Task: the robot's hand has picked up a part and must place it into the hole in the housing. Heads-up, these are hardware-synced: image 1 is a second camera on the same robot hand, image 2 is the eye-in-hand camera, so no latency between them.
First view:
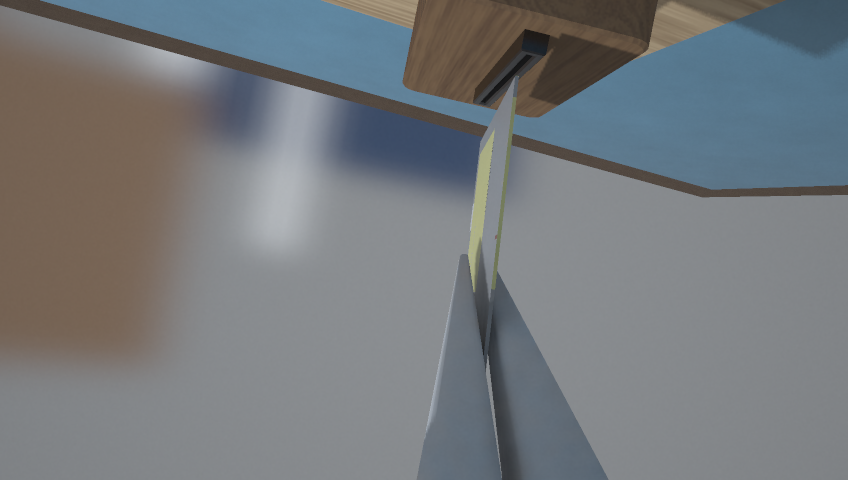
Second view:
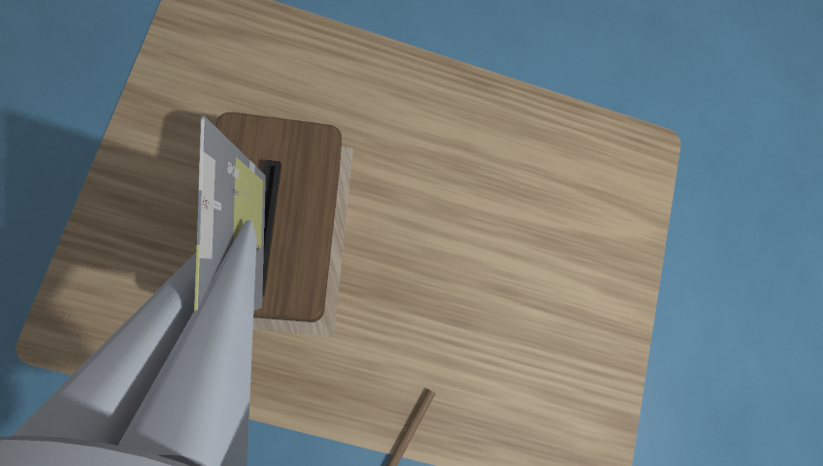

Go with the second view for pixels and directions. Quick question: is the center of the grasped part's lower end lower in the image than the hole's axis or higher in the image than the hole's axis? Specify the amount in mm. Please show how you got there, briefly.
Tip at x=262, y=241, hole at x=264, y=225
Gap along the axis ≈ 11.6 mm
Pushed straight in, it lands at x=266, y=245
Its miss has a component of 19.9 px down in the image
Scale that way ≈ 2.29 px/mm
Offset = 19.9 / 2.29 = 8.7 mm
So: 8.7 mm lower
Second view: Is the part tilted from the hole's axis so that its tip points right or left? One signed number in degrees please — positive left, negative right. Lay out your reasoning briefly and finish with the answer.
Tip at x=262, y=241
50 mm back along its center line: x=233, y=232
If it were straight, that would be at x=244, y=213
The difference has a component of 9.9 px left
At about 3.28 px/mm, that's 9.9 / 3.28 = 3.0 mm
Its tail end leans asin(3.0 / 50) = 3° that way, so its tip points right
So: -3
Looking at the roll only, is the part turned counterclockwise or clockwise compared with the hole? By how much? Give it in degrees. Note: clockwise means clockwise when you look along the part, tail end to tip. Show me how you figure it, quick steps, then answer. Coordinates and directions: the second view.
Across its tip, its midline runs from x=261, y=304 to x=264, y=178
Matched to the hole, that would run from x=255, y=303 to x=269, y=179
So it's rolled about 5° counterclockwise
So: 5° counterclockwise
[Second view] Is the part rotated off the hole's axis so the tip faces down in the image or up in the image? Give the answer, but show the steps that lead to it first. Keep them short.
Tip at x=262, y=241
50 mm back along its center line: x=233, y=232
If it were straight, that would be at x=244, y=213
The difference has a component of 19.2 px down in the image
At about 3.1 px/mm, that's 19.2 / 3.1 = 6.2 mm
Its tail end leans asin(6.2 / 50) = 7° that way, so its tip points up in the image
So: Up
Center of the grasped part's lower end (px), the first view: x=496, y=113
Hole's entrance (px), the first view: x=502, y=83
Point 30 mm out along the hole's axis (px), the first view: x=483, y=180
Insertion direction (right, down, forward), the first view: [0.19, -0.98, 0.00]
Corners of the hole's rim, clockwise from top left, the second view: x=270, y=166, x=274, y=167, x=257, y=287, x=253, y=287
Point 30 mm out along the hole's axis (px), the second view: x=255, y=209
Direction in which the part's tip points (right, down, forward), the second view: [-0.09, 0.07, 0.99]
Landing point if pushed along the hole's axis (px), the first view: x=504, y=74
